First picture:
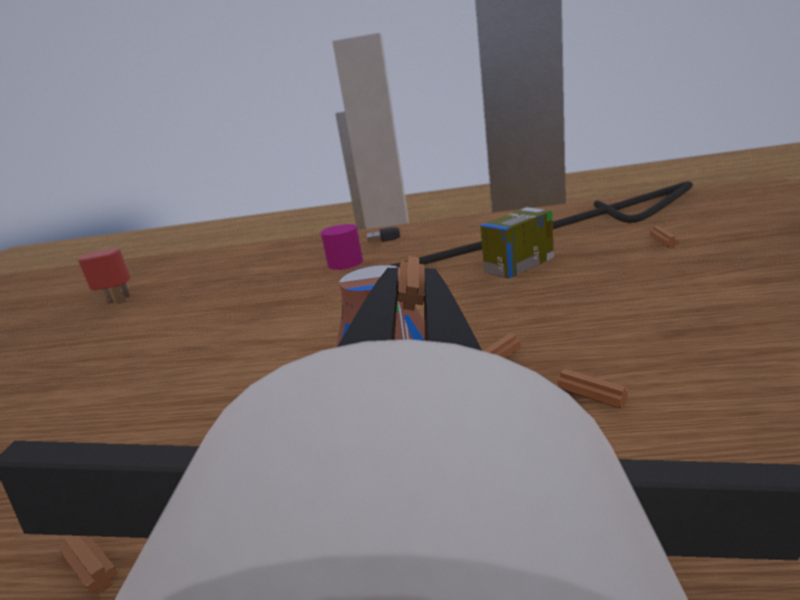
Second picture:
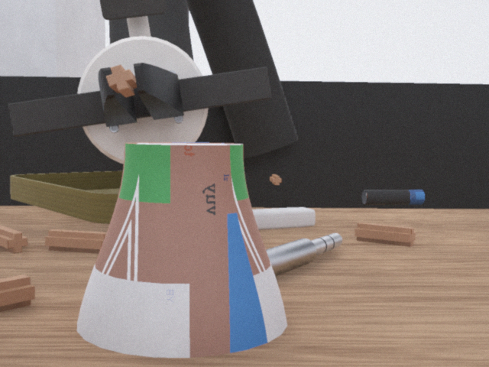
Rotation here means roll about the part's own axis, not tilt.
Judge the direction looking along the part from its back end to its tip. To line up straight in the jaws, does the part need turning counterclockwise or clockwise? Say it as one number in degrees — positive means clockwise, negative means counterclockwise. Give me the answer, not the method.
-9
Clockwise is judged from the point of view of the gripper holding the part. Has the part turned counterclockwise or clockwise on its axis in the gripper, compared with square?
Clockwise
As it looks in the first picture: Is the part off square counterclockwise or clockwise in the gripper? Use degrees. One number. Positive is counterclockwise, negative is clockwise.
-9
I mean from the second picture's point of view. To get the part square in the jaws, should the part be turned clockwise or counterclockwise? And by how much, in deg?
Clockwise, 9 degrees
